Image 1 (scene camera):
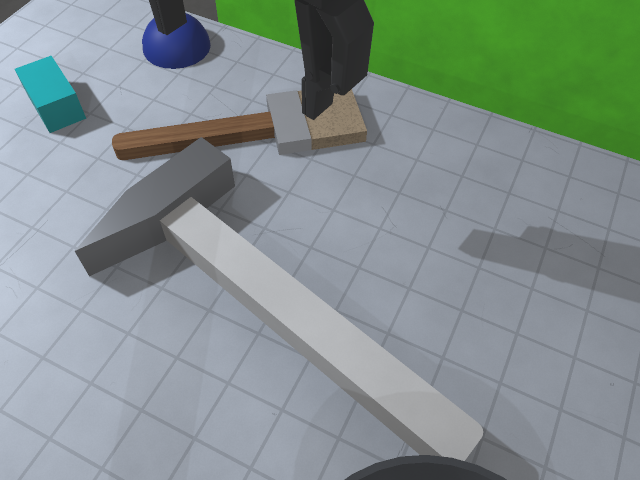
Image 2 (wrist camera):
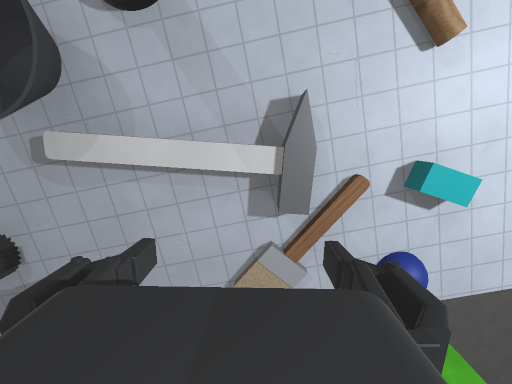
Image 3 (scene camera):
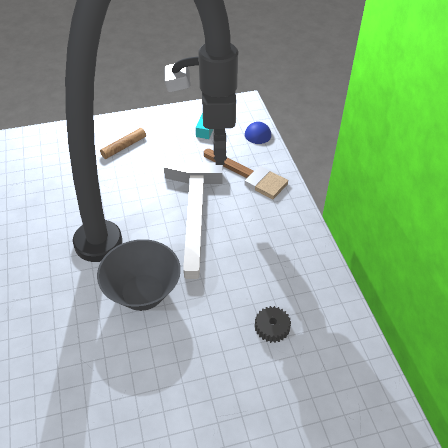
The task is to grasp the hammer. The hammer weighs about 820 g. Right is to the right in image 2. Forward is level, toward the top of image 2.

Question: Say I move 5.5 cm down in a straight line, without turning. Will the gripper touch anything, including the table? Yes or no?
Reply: No
